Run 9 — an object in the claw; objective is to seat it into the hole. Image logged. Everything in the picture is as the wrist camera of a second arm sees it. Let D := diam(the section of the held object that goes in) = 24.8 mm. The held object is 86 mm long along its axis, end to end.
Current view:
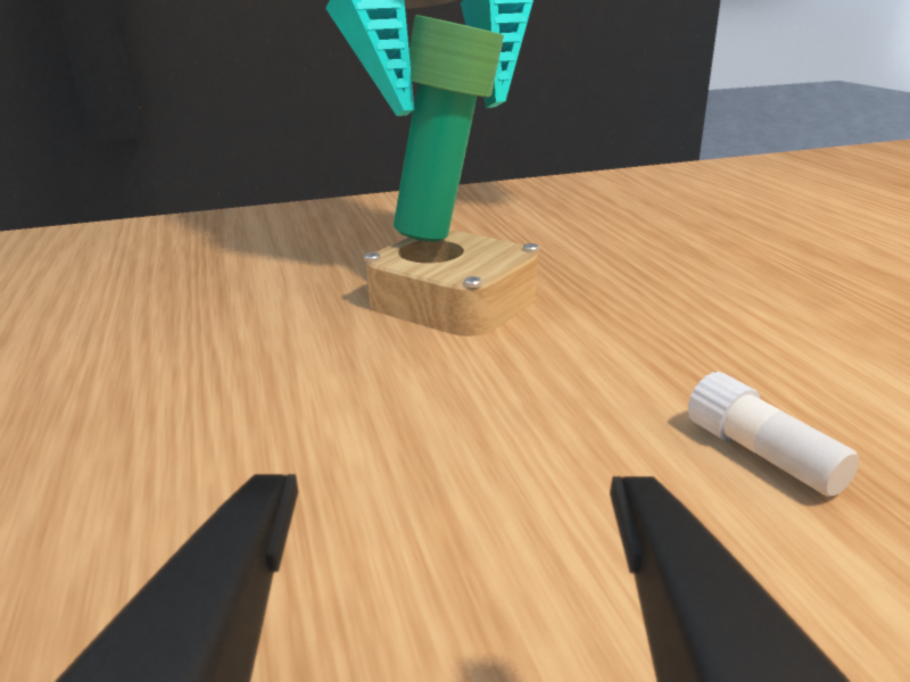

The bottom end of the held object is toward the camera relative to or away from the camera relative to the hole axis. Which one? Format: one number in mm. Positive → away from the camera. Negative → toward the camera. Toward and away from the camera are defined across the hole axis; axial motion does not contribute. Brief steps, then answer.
Lower end at [420, 234], hole at [430, 251]
Gap along the axis ≈ 3.9 mm
Pushed straight in, it lands at [420, 242]
Its miss has a component of 9.0 px away from the camera
Scale that way ≈ 0.78 px/mm
Offset = 9.0 / 0.78 = 11.5 mm
Answer: +11.5

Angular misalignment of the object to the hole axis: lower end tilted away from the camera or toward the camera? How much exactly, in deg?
toward, 4°

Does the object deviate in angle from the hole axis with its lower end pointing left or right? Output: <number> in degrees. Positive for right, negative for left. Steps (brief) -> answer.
Lower end at [420, 234]
50 mm back along its center line: [442, 118]
If it were straight, that would be at [414, 117]
The difference has a component of 27.2 px right
At about 2.42 px/mm, that's 27.2 / 2.42 = 11.2 mm
Its top leans asin(11.2 / 50) = 13° that way, so its lower end points left
Answer: -13

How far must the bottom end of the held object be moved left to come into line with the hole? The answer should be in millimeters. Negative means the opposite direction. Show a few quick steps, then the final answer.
Lower end at [420, 234], hole at [430, 251]
Gap along the axis ≈ 3.9 mm
Pushed straight in, it lands at [420, 242]
Its miss has a component of 10.2 px left
Scale that way ≈ 2.29 px/mm
Offset = 10.2 / 2.29 = 4.5 mm
Answer: -4.5
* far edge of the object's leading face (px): [419, 228]
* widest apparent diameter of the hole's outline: 66 px
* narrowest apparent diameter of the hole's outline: 23 px
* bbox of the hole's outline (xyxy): [397, 240, 463, 263]
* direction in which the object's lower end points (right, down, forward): [-0.20, 0.90, 0.39]
